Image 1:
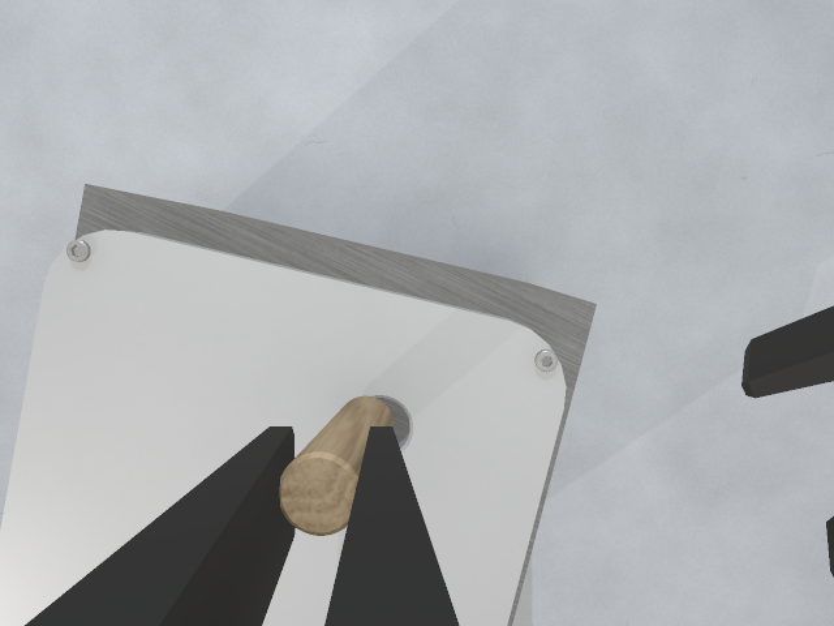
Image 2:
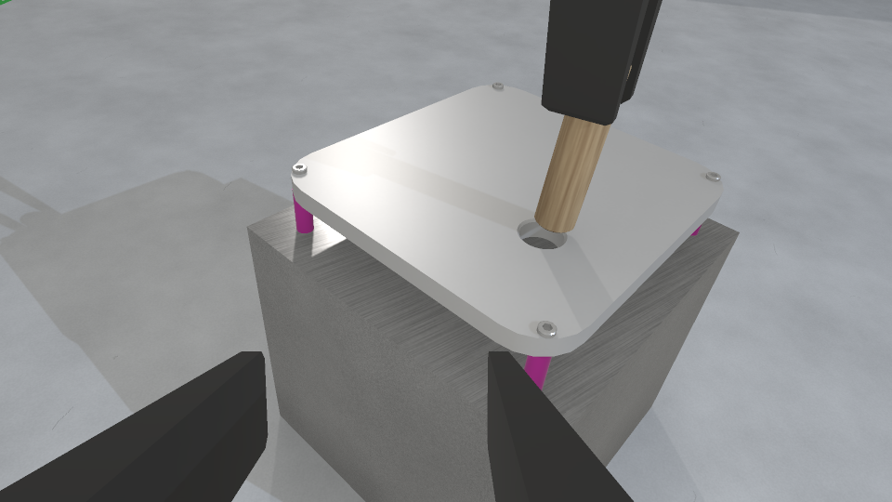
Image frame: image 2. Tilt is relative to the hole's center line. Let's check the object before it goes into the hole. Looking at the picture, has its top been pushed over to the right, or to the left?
Right
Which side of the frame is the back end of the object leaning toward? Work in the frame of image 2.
Right
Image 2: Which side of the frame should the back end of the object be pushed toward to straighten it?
Left
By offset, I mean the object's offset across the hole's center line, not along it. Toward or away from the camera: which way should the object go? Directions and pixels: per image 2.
Toward the camera
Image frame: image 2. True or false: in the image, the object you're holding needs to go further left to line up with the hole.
True
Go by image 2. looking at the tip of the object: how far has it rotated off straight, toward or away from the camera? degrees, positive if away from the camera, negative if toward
-1.7°
